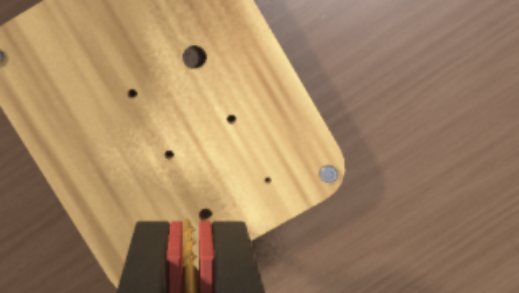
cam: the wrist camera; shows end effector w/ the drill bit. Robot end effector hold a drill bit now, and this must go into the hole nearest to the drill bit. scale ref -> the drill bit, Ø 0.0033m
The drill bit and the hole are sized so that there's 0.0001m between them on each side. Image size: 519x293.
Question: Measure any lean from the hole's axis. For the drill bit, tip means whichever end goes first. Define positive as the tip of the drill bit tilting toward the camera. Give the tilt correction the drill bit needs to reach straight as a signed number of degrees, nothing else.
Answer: 2.9
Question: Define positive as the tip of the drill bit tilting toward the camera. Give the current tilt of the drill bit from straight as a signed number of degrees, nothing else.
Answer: -2.9
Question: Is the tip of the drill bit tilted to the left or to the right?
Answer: The tip is tilted to the left.
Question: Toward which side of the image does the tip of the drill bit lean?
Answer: Left
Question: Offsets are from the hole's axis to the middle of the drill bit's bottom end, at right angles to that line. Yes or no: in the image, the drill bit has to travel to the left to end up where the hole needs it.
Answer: No
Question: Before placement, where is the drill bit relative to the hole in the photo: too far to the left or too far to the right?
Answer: It's too far to the left.
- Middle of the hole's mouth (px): [205, 215]
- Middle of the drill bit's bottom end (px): [188, 224]
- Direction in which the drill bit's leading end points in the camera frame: [-0.02, -0.06, 1.00]
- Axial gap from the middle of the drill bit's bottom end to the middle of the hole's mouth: 7 mm
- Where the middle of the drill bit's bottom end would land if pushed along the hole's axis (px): [188, 214]
